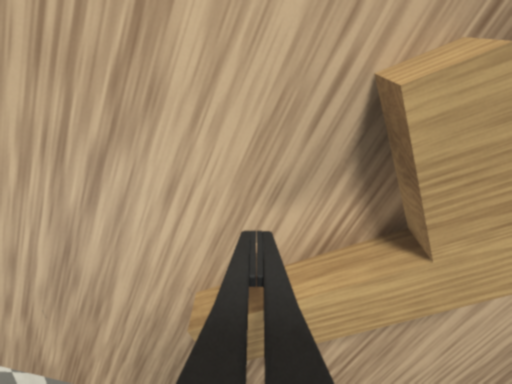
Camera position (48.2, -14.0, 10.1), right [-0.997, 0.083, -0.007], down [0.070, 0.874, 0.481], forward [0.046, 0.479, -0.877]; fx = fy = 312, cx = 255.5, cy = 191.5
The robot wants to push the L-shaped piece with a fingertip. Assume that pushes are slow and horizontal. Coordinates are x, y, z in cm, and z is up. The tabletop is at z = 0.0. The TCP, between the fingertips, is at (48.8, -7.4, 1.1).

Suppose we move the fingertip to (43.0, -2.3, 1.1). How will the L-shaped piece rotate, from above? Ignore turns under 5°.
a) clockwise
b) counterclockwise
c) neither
b

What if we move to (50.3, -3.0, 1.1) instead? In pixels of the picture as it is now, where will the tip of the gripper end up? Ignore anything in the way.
(228, 321)

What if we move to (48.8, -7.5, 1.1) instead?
(256, 232)
